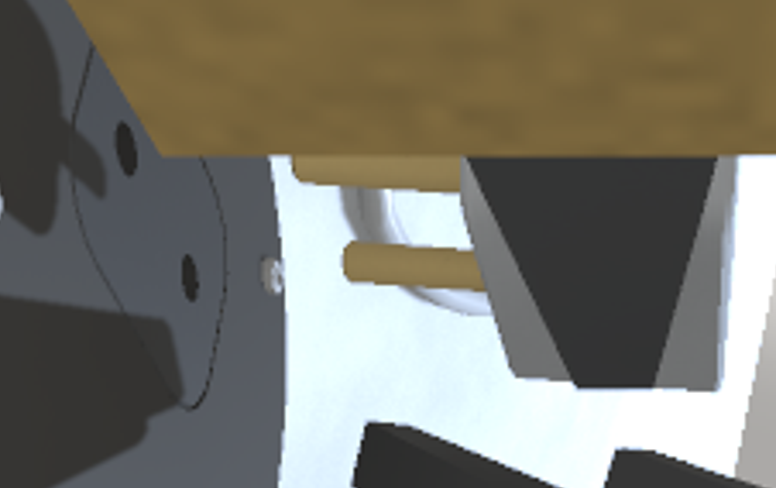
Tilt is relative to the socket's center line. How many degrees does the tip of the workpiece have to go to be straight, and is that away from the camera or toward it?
3°, toward the camera

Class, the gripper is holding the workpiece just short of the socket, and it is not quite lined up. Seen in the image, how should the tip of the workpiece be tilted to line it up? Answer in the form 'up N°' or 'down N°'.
down 5°

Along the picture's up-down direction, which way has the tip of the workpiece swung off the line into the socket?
Upward

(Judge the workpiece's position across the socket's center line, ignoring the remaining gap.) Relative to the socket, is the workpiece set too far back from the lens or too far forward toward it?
Too far forward toward the lens, 6.4 mm.
